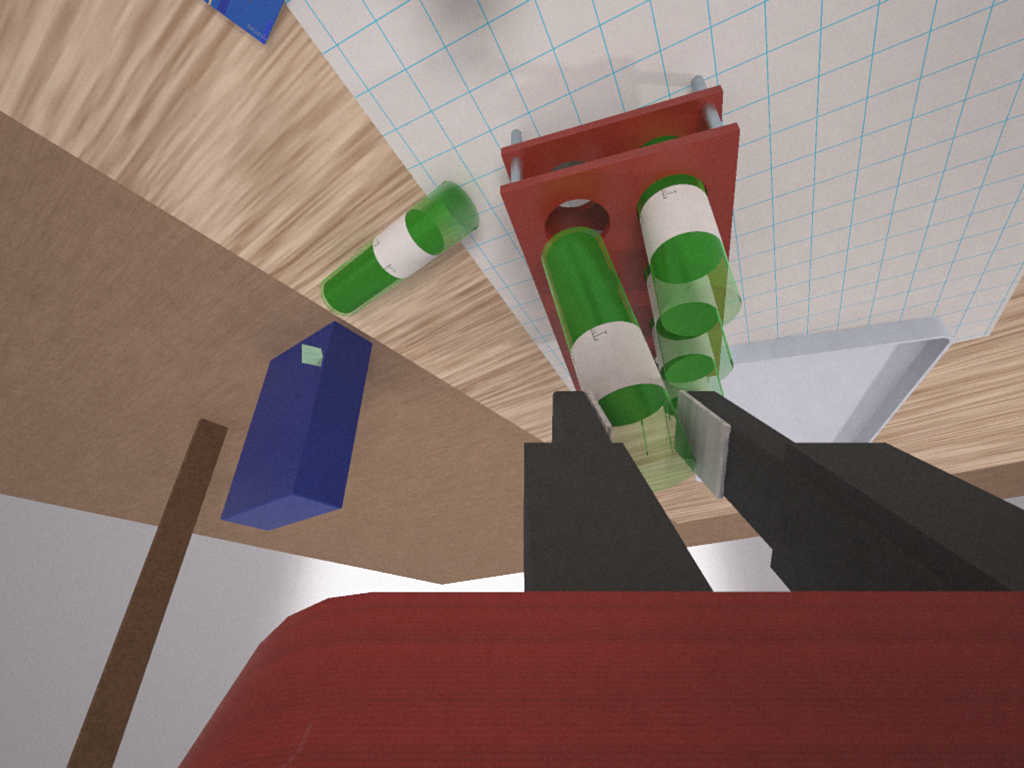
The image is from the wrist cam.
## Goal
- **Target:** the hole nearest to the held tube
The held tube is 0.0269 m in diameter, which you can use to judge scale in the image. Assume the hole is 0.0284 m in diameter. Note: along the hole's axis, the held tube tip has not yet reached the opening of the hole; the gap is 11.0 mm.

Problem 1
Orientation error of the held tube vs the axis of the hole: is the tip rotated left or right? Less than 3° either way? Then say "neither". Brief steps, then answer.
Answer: Tip at (571, 251)
50 mm back along its center line: (604, 341)
If it were straight, that would be at (580, 345)
The difference has a component of 24.1 px right
At about 2.73 px/mm, that's 24.1 / 2.73 = 8.8 mm
Its back end leans asin(8.8 / 50) = 10° that way, so its tip points left
Answer: Left

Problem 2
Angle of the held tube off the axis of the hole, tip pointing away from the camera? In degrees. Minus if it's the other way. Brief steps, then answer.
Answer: If it were straight, the held tube would be seen about 44° from end-on
It's seen about 44° from end-on
Its back end leans 44 - 44 = 0°
Answer: 0

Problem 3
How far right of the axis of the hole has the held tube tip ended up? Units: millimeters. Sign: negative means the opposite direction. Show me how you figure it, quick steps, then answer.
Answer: Tip at (571, 251), hole at (577, 227)
Gap along the axis ≈ 11.0 mm
Pushed straight in, it lands at (570, 233)
Its miss has a component of 7.5 px left
Scale that way ≈ 2.32 px/mm
Offset = 7.5 / 2.32 = 3.2 mm
Answer: -3.2

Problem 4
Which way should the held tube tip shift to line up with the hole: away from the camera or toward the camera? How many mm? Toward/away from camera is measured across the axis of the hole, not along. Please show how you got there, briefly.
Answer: Tip at (571, 251), hole at (577, 227)
Gap along the axis ≈ 11.0 mm
Pushed straight in, it lands at (570, 233)
Its miss has a component of 5.6 px away from the camera
Scale that way ≈ 1.79 px/mm
Offset = 5.6 / 1.79 = 3.1 mm
Answer: Toward, 3.1 mm
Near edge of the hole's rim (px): (574, 199)
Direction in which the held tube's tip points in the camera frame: [-0.17, -0.81, 0.56]
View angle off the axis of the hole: 41°
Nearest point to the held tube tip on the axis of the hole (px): (578, 244)
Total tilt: 10°
